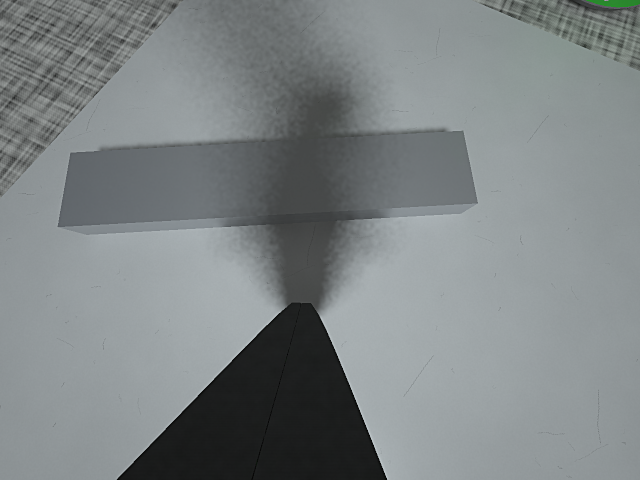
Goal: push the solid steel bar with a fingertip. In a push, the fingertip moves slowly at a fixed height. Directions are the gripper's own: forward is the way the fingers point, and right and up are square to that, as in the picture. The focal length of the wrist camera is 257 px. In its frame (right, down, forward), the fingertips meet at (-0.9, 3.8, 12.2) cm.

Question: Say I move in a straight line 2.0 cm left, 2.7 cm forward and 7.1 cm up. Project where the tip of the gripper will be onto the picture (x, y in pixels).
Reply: (267, 171)

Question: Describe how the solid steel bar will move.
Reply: It slides along with almost no turn.
